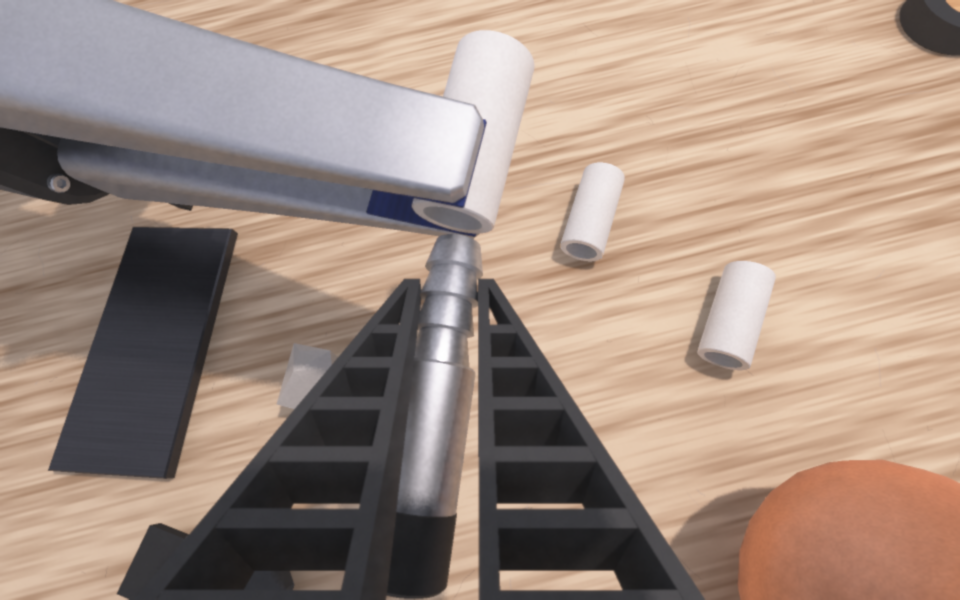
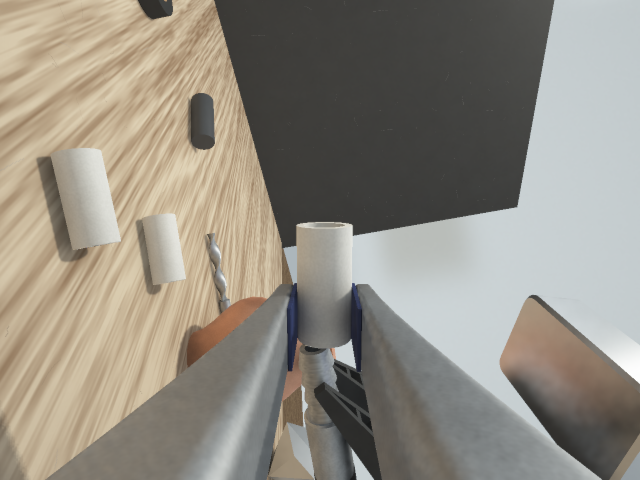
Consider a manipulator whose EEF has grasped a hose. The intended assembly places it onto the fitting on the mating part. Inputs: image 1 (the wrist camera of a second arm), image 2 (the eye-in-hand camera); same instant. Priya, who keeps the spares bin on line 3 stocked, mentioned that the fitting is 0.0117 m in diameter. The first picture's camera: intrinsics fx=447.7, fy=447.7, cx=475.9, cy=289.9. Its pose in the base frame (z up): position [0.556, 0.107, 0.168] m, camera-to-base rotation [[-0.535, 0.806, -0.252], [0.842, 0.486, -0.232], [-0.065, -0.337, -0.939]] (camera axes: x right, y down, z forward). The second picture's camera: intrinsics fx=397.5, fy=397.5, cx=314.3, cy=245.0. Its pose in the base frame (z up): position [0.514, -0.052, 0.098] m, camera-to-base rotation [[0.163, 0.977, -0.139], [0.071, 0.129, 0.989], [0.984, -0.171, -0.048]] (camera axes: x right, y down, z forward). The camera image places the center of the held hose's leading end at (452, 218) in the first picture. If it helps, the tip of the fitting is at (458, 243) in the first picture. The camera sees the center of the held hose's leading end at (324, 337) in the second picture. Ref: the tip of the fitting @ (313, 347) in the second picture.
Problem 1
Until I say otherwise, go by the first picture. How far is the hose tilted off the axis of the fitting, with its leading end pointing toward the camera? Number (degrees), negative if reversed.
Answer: -9
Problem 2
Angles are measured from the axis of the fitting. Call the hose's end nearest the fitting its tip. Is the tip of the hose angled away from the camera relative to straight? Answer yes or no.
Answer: yes
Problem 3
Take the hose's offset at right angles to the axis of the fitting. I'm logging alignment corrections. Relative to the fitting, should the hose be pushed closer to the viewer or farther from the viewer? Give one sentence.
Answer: It should be pushed farther from the viewer.
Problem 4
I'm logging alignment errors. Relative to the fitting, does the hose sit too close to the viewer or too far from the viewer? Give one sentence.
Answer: It sits too close to the viewer.
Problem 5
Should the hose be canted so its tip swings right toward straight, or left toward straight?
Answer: Right
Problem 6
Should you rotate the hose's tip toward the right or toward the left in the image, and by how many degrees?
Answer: Toward the right, 5°
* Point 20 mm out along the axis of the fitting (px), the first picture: (472, 159)
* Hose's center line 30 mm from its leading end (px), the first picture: (489, 83)
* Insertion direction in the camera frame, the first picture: [-0.14, 0.95, -0.30]
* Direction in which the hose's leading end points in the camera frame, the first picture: [-0.25, 0.96, -0.14]
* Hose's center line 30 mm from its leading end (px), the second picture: (324, 243)
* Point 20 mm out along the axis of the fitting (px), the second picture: (304, 289)
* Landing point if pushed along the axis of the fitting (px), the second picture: (325, 347)
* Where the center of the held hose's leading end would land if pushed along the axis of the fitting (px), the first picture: (449, 235)
